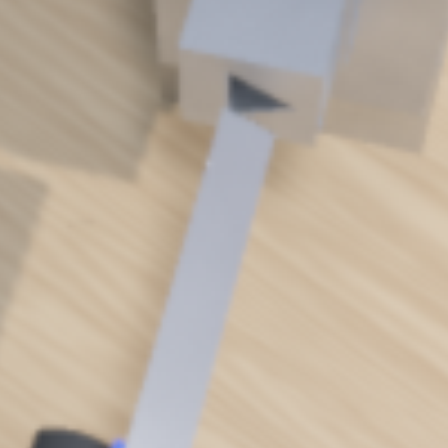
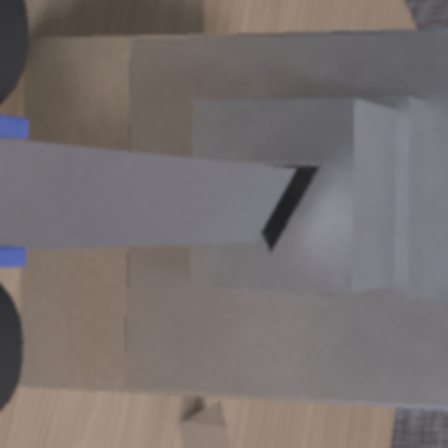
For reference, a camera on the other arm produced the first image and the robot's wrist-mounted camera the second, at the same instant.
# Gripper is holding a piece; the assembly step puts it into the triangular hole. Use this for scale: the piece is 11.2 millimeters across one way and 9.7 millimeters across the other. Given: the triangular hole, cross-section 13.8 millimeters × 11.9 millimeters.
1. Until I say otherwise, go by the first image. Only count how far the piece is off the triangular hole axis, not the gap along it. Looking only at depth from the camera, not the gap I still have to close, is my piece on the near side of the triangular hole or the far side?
It's on the near side.
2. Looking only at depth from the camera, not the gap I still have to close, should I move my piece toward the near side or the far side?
Toward the far side.
